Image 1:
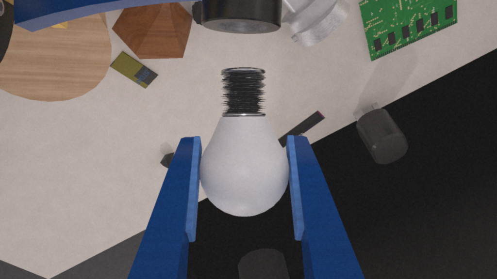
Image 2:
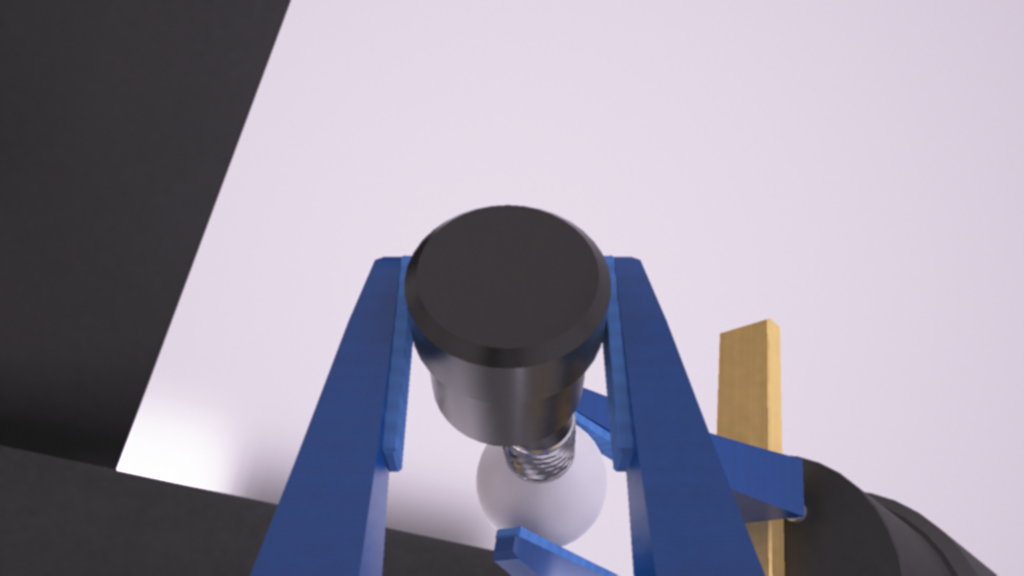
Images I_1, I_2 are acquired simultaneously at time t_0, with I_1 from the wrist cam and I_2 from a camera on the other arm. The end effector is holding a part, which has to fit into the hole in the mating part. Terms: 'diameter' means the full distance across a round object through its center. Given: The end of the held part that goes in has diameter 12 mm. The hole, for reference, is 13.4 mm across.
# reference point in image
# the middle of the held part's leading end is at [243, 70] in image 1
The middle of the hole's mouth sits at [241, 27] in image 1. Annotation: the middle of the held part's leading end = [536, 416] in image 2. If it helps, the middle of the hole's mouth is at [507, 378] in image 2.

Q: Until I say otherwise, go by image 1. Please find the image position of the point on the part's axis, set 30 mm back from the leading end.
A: [244, 185]

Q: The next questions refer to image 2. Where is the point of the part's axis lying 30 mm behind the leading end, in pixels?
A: [541, 488]

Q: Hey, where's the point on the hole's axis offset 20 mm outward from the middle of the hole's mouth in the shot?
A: [507, 443]

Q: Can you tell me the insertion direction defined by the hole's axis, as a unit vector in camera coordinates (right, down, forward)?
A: [0.00, -0.60, -0.80]

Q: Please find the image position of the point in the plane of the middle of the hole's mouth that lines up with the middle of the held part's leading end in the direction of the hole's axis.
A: [539, 377]

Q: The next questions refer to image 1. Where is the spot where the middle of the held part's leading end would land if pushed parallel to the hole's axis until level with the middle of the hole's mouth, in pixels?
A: [244, 24]

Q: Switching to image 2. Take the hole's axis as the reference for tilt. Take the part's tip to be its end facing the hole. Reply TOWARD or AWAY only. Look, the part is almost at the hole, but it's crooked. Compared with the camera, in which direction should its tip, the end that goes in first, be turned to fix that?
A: AWAY

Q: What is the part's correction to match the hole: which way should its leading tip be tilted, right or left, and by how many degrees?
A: Right, 3 degrees

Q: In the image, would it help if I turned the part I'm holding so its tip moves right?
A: Yes

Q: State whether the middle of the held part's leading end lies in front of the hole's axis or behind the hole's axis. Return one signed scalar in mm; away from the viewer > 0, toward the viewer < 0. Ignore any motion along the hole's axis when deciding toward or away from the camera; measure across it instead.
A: 0.4

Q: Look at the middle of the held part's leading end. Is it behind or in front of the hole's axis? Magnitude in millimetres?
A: Behind, 0.4 mm
